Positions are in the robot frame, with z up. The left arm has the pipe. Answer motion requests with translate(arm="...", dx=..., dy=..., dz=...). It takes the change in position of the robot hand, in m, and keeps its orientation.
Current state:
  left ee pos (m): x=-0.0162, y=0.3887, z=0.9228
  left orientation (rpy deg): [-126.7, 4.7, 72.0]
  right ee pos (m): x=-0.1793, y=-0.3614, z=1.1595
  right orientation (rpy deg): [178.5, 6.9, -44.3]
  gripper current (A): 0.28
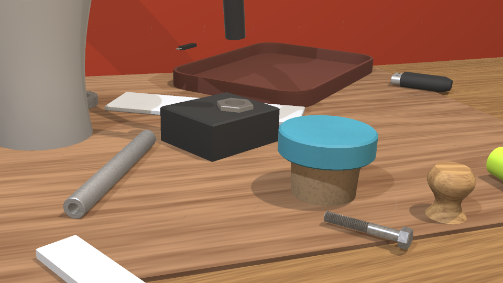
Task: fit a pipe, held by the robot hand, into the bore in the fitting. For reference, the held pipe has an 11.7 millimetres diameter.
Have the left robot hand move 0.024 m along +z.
translate(arm="left", dx=0.0000, dy=0.0000, dz=0.0240)
